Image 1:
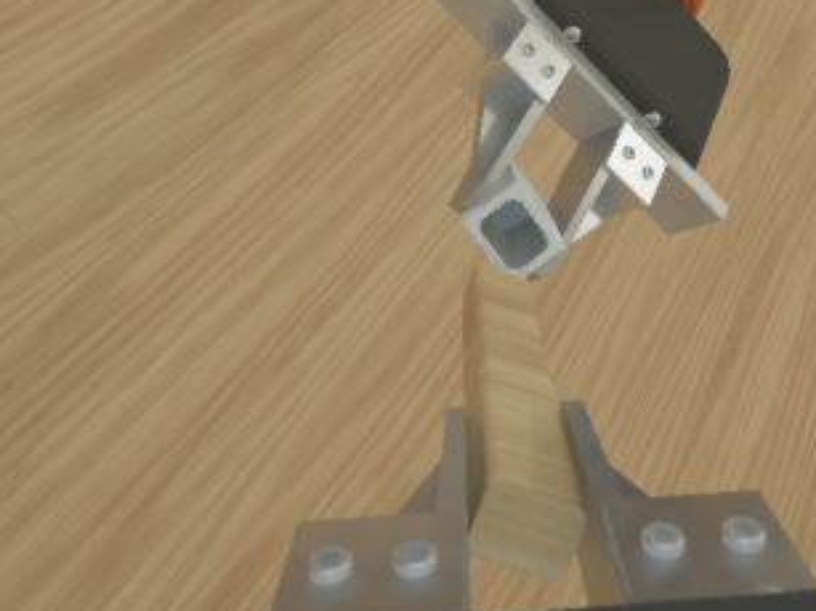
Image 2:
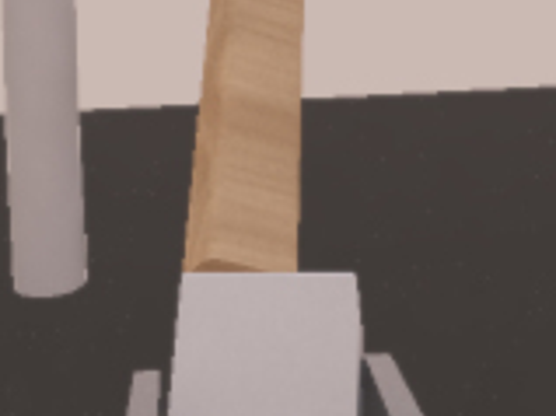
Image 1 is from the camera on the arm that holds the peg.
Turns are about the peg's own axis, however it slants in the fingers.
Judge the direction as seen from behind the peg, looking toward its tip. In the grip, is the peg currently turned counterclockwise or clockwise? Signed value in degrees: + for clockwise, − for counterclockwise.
22.3
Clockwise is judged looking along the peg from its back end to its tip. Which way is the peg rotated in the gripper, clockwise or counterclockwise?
Clockwise
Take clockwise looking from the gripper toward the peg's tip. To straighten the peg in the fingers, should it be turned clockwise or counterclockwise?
Counterclockwise
